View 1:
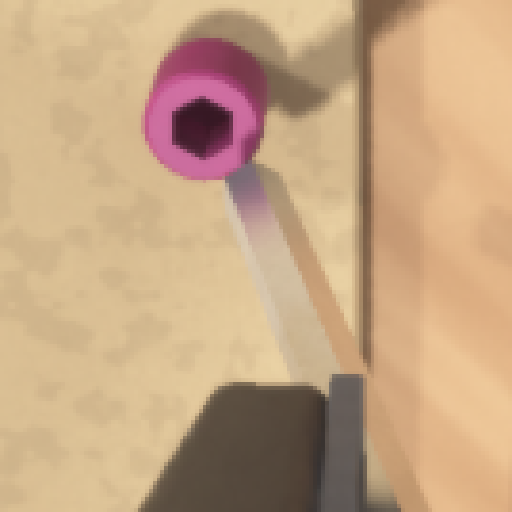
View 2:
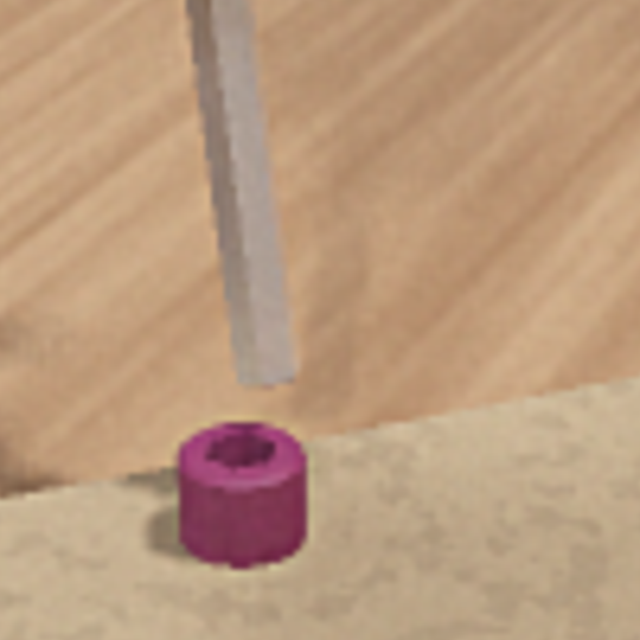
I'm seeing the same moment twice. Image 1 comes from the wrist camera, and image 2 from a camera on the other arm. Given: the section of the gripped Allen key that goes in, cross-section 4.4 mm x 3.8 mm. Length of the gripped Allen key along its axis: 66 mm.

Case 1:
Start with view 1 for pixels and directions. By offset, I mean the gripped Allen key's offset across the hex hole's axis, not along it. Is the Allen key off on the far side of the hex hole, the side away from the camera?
Yes
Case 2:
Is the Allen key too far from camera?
Yes
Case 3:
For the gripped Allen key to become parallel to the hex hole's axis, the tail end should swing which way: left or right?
Left
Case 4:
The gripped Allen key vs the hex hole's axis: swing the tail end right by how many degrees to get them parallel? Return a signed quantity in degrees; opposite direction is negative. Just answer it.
-13
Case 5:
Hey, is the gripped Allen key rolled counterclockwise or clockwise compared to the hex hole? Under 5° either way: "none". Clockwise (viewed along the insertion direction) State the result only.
none
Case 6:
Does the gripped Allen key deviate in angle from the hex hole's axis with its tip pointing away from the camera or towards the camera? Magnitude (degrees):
Away, 5°
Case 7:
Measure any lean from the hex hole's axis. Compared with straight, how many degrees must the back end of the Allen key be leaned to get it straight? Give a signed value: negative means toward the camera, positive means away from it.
+5°
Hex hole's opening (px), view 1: (202,128)
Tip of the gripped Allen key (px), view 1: (251,188)
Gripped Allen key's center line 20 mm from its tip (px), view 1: (305,317)
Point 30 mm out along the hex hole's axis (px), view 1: (155,341)
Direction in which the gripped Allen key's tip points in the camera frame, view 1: [-0.24, -0.33, 0.92]
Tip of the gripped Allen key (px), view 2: (269,379)
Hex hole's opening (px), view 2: (240,450)
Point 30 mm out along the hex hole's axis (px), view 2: (229,7)
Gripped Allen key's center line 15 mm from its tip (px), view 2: (239,151)
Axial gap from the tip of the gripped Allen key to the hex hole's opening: 2.8 mm
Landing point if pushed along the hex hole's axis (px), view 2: (270,416)
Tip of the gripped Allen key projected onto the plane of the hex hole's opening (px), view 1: (254,171)
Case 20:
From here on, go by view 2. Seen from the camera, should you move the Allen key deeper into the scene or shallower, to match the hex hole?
Shallower
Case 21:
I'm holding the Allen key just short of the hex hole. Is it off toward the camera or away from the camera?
It's off away from the camera.
